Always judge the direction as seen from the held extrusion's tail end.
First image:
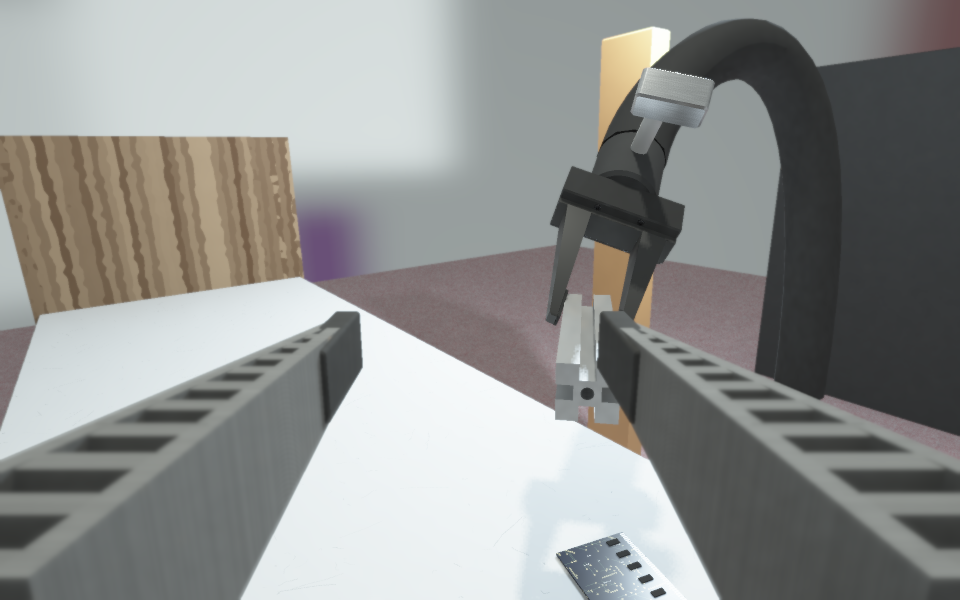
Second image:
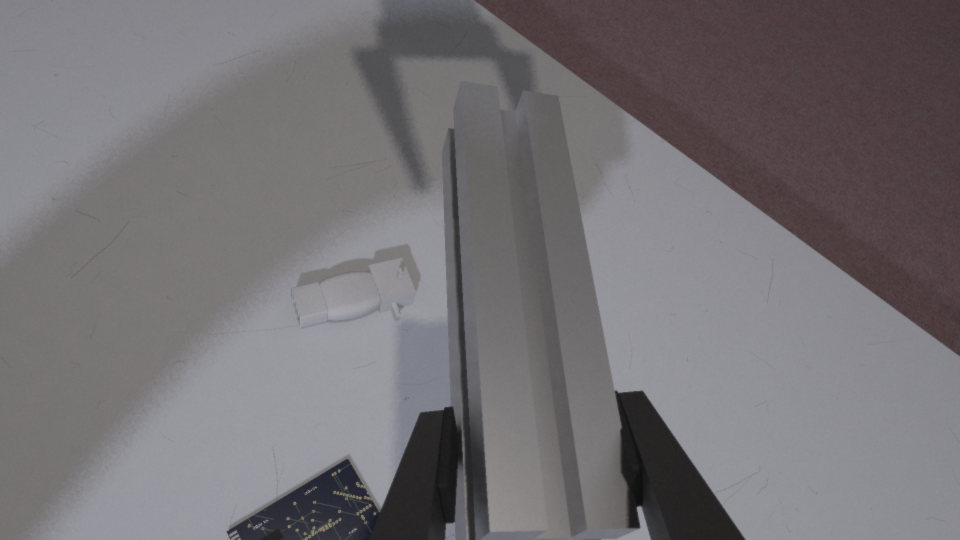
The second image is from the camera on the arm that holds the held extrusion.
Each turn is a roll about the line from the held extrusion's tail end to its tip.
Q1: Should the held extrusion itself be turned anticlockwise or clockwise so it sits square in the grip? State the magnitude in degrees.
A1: 20° anticlockwise
